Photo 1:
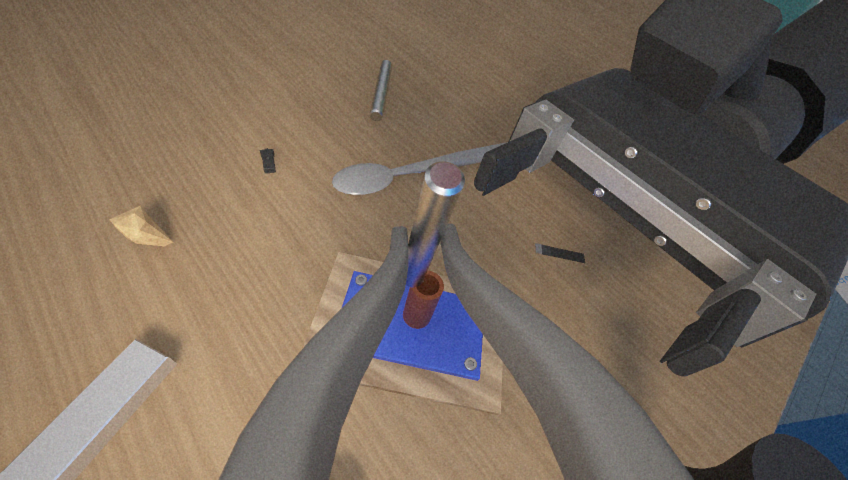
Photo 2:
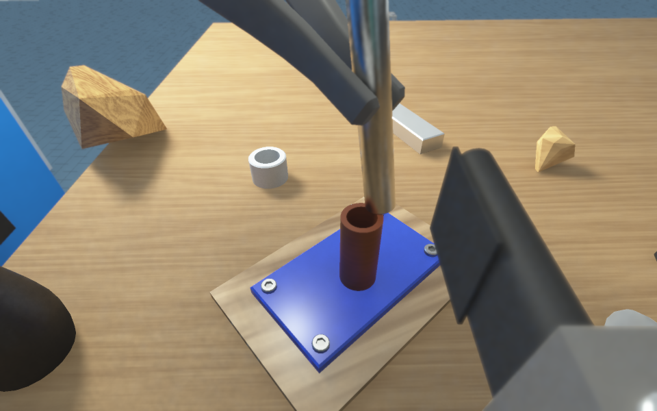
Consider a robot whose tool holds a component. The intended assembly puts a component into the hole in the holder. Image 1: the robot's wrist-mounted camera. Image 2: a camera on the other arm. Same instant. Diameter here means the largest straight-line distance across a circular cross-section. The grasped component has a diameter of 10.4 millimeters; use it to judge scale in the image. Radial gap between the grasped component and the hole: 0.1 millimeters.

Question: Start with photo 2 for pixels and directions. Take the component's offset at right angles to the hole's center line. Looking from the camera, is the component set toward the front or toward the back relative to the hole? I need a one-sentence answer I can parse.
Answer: It is set toward the back.

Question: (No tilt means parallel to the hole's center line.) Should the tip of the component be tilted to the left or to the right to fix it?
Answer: The tip should be tilted to the left.

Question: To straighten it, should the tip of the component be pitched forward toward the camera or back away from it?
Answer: The tip should be pitched back away from the camera.

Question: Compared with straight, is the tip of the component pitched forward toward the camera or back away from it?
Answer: The tip is pitched forward toward the camera.

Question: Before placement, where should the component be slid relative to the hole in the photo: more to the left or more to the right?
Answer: It should be slid more to the left.

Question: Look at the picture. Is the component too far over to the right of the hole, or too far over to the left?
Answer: right

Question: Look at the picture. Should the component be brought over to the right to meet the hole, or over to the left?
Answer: left
